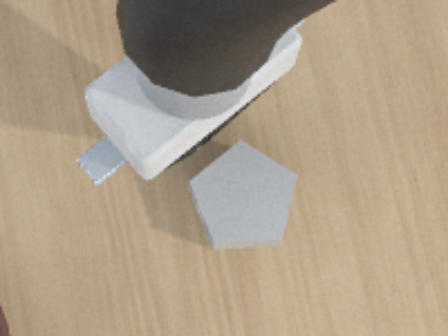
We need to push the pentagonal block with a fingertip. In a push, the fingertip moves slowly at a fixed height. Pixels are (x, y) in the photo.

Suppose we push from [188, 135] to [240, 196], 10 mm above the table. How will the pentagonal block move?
It slides along with almost no turn.
